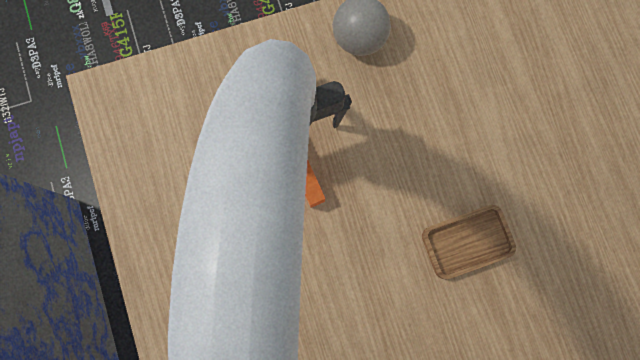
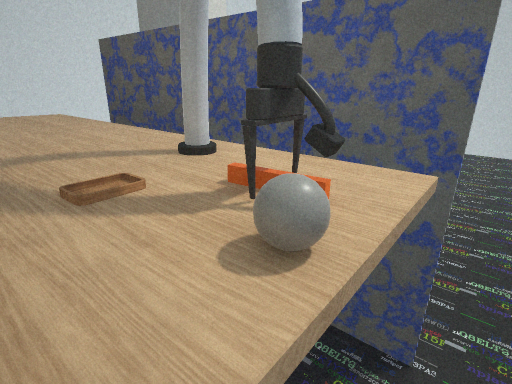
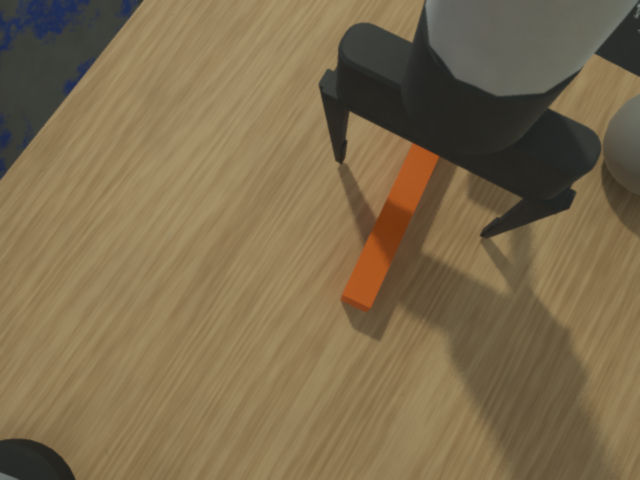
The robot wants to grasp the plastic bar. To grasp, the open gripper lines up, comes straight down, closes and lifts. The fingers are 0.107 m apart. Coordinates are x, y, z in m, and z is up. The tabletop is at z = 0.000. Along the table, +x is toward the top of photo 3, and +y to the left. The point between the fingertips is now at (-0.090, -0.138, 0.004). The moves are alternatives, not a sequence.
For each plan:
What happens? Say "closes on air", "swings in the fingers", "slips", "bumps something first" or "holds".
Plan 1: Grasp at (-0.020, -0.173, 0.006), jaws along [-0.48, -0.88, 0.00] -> holds
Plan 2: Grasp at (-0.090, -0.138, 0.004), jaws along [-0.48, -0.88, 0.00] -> holds
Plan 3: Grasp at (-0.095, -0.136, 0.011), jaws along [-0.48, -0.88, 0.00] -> holds
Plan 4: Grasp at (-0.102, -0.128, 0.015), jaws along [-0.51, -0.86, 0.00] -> holds
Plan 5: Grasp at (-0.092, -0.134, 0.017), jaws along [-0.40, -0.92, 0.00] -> holds
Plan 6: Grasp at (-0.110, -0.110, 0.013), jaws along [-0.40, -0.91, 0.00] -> holds
